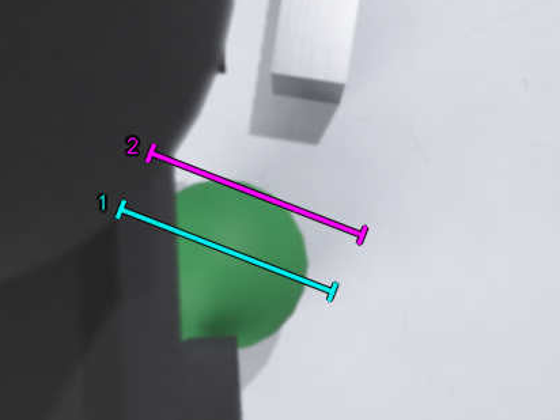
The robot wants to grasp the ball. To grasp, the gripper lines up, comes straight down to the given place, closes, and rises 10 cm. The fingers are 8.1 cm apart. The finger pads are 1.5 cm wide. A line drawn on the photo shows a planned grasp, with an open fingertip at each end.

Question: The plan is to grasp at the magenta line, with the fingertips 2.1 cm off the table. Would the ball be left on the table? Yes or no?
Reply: Yes
